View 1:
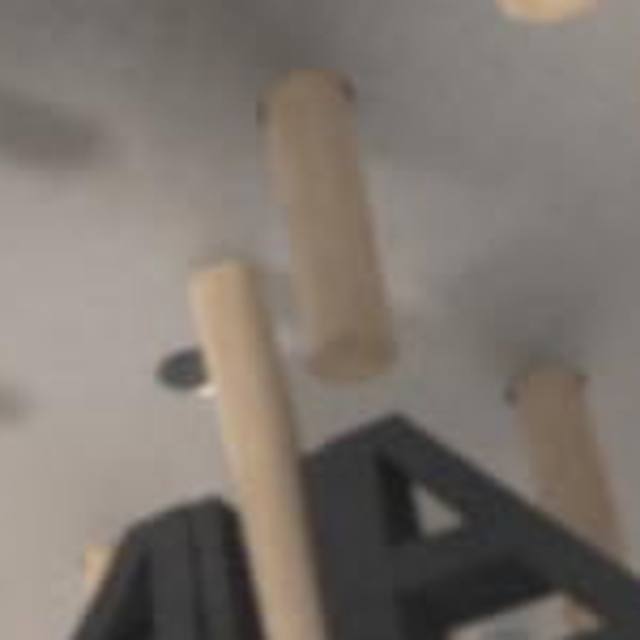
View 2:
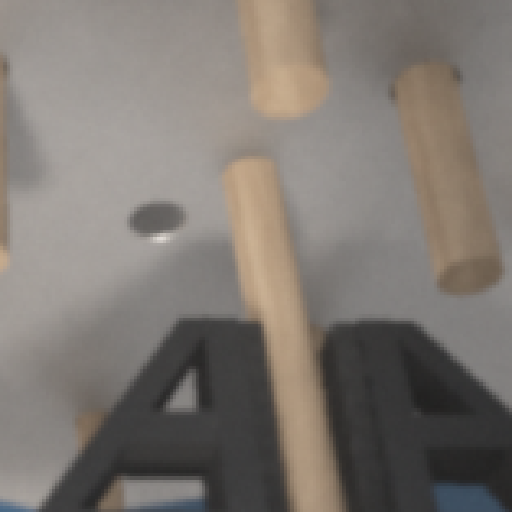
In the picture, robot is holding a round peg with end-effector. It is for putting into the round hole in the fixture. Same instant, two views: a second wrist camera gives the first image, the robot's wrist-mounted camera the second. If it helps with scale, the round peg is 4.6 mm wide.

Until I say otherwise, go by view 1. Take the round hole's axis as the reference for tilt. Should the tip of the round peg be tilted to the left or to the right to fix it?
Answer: The tip should be tilted to the right.

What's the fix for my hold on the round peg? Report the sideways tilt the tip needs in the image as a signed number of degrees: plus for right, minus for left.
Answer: 4°

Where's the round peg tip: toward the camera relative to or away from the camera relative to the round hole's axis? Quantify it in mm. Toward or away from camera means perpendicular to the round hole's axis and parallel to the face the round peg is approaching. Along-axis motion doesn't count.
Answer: toward, 9.2 mm

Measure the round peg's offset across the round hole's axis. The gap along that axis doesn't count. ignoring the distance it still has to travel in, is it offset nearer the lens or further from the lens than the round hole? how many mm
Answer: nearer the lens, 9.2 mm
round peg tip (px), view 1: (225, 284)
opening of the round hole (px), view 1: (193, 372)
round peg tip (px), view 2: (249, 173)
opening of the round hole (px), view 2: (157, 221)
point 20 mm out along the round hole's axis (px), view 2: (175, 410)
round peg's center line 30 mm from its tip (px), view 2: (309, 490)
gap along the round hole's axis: 0.3 mm
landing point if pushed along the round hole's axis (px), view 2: (249, 170)
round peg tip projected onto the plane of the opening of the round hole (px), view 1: (225, 280)
